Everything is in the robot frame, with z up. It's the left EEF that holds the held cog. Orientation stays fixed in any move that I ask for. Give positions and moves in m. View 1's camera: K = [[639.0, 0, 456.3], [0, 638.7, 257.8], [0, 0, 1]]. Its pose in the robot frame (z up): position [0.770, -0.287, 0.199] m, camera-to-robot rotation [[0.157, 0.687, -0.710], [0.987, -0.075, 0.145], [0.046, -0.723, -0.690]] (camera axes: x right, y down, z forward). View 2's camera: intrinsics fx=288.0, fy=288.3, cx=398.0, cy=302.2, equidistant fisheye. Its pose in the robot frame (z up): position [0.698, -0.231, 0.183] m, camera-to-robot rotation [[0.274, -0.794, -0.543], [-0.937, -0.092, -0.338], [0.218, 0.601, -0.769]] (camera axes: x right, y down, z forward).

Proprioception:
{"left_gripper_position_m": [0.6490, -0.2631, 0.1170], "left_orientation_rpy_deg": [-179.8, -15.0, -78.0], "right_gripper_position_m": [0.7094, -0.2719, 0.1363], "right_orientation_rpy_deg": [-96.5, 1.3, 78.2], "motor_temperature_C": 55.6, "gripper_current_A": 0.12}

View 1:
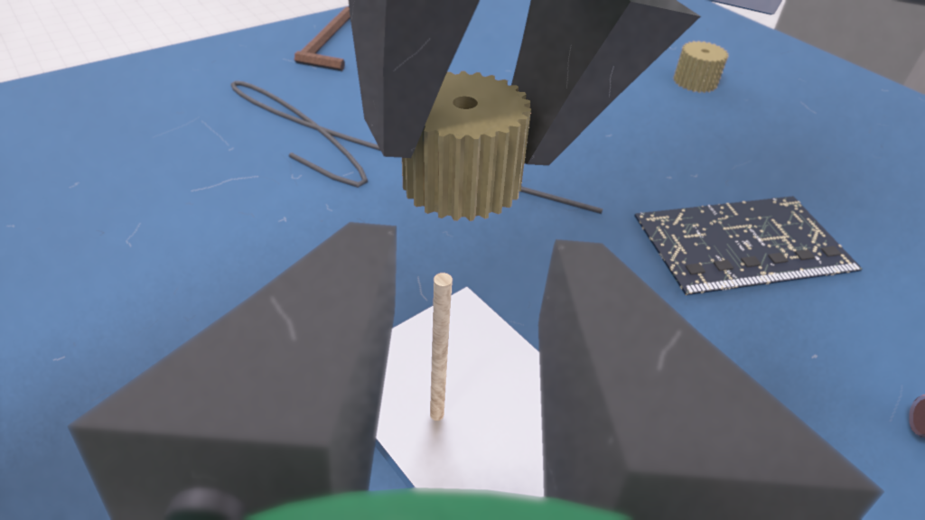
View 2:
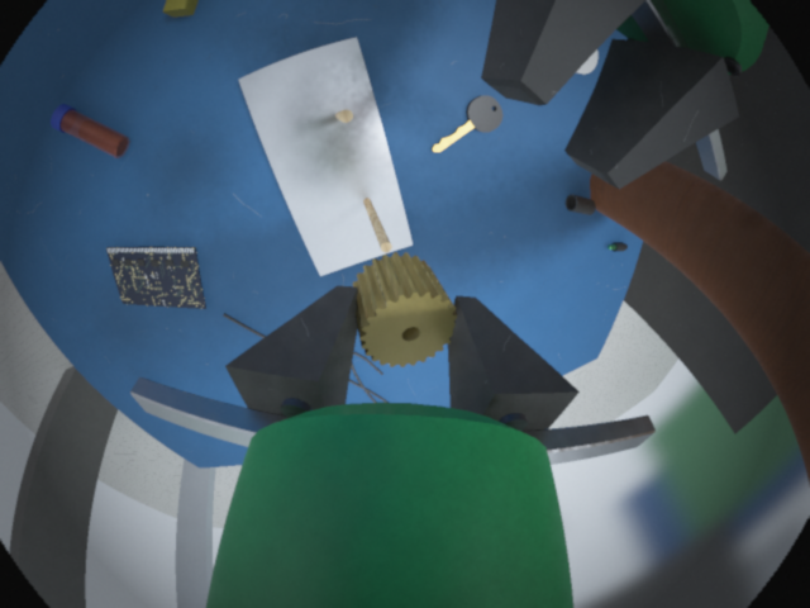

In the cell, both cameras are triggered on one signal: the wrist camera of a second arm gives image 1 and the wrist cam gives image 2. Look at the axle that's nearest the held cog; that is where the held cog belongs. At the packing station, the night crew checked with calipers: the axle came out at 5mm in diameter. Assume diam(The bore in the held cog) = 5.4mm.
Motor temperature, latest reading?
55.6 C

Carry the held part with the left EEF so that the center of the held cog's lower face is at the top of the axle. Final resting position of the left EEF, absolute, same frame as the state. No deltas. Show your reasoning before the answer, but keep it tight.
Now at [0.6490, -0.2631, 0.1170]
Move by [0.0003, -0.0036, -0.0325]
x: 0.6490 + 0.0003 = 0.6493
y: -0.2631 - 0.0036 = -0.2667
z: 0.1170 - 0.0325 = 0.0845
=> [0.6493, -0.2667, 0.0845]

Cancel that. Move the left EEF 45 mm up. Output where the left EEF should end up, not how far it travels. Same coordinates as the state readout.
[0.6490, -0.2631, 0.1620]
